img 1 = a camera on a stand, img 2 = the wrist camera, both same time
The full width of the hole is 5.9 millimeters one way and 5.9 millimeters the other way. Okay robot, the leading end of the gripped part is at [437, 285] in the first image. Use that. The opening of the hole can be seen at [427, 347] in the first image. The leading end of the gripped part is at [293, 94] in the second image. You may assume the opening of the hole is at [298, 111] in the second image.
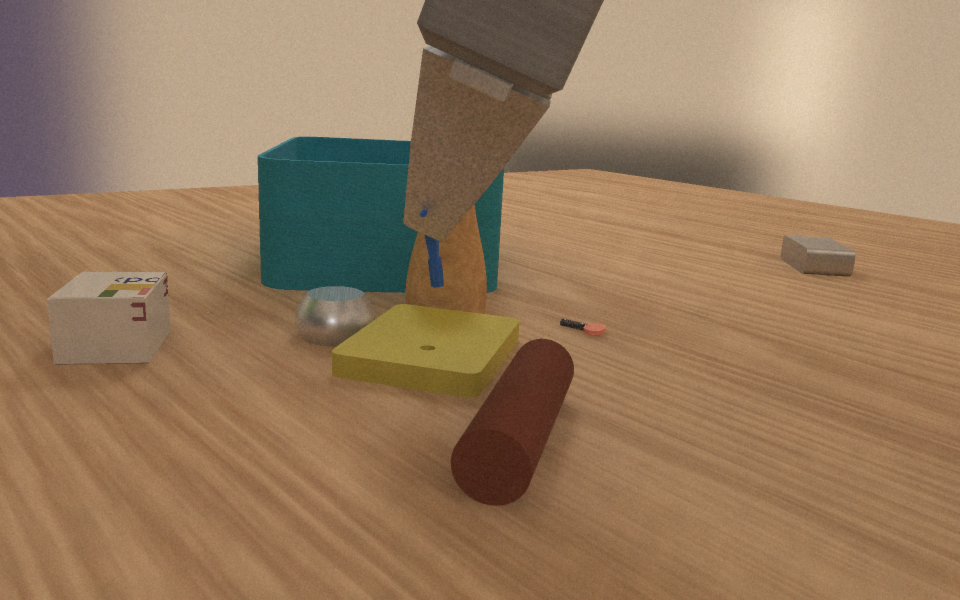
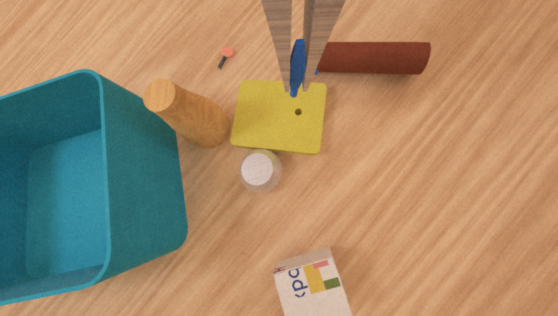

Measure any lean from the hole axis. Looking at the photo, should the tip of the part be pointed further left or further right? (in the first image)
It should be pointed further left.
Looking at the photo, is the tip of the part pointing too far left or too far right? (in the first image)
It's pointing too far right.
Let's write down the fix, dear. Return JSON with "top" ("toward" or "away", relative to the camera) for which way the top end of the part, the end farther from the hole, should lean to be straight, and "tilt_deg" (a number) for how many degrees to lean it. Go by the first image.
{"top": "away", "tilt_deg": 6}
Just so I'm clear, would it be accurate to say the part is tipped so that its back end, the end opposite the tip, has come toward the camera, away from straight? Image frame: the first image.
Yes
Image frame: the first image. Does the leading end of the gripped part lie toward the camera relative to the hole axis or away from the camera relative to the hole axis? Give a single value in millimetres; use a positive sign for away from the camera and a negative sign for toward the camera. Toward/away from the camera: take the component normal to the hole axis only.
1.3
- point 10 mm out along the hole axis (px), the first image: [428, 324]
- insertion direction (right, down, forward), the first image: [-0.05, 0.96, 0.27]
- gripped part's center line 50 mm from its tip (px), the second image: [298, 56]
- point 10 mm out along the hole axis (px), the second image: [297, 106]
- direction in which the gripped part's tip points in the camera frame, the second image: [0.02, 0.05, 1.00]
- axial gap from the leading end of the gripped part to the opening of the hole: 26.2 mm
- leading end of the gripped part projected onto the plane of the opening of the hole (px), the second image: [296, 108]
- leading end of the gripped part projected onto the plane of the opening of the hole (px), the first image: [435, 347]
